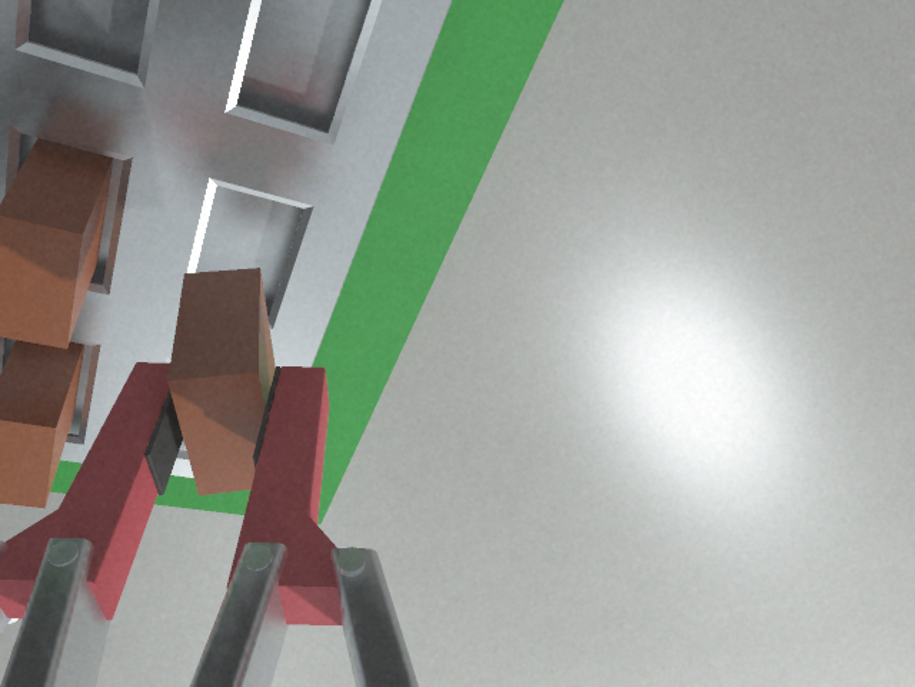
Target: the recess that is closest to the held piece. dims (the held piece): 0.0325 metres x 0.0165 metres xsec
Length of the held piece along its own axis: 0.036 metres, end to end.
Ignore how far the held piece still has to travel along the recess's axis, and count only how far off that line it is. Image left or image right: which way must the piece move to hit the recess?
Image right

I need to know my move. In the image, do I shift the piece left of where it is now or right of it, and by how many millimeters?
Right of it, 1 mm

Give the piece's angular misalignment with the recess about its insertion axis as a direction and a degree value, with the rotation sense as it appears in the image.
anticlockwise 21 deg

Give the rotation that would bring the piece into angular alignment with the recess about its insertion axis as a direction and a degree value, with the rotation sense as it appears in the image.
clockwise 21 deg

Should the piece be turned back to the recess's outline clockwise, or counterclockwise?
clockwise

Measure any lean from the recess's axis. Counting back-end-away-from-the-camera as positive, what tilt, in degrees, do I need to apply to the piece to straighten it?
2 degrees

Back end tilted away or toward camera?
toward
